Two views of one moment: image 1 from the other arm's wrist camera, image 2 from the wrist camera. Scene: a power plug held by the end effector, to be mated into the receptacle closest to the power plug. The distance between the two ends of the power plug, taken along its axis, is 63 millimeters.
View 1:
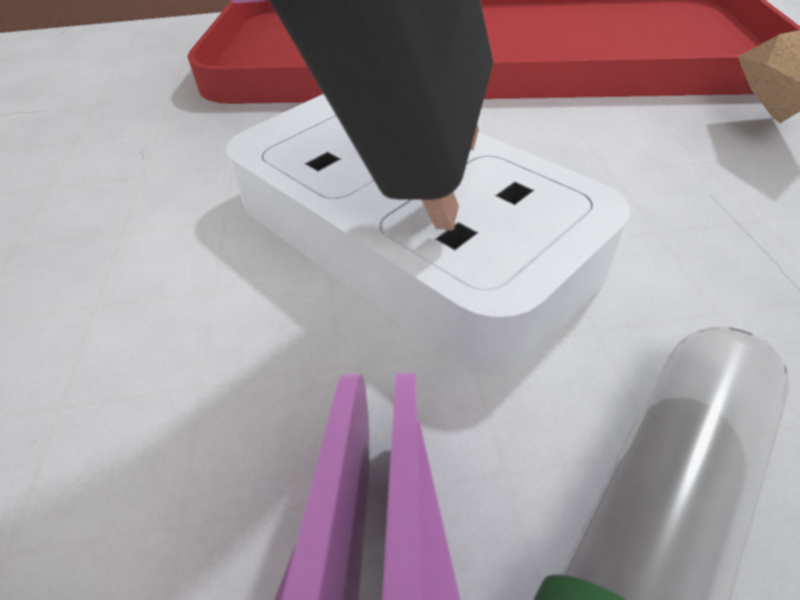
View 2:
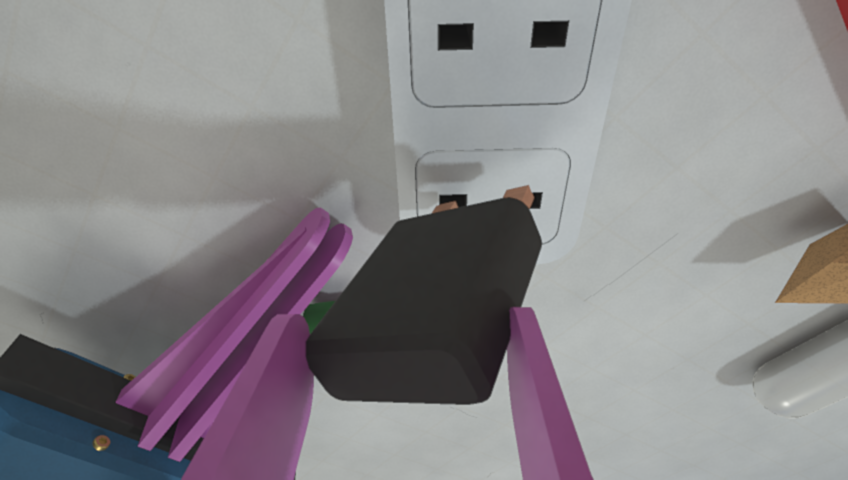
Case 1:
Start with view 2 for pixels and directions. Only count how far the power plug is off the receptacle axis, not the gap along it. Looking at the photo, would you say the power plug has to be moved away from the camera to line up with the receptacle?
Yes
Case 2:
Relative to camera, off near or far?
Near
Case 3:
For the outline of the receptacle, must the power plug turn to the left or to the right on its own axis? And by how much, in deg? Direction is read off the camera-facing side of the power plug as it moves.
26 deg right
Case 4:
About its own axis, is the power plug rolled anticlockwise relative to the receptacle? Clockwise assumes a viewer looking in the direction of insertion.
Yes
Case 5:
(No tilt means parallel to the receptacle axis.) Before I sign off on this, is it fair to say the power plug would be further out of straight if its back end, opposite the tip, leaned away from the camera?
No
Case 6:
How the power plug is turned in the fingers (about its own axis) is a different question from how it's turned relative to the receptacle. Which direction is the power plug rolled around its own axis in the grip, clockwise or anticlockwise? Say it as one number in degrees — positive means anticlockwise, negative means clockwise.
24
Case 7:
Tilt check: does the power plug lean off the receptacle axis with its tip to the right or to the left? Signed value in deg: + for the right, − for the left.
21
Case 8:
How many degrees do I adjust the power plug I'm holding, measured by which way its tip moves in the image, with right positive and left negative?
-21°
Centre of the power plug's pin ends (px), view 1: x=458, y=179
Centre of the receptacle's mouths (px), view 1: x=486, y=213
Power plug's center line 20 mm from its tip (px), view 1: x=434, y=113
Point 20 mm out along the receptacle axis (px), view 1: x=494, y=136
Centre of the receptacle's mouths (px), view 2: x=490, y=201
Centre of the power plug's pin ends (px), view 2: x=483, y=200
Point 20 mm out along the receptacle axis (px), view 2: x=498, y=245
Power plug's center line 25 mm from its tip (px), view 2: x=453, y=254
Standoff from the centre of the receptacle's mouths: 8.4 mm
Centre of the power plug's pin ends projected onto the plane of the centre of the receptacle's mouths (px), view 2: x=480, y=184
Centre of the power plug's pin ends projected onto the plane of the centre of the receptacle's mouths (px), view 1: x=457, y=209
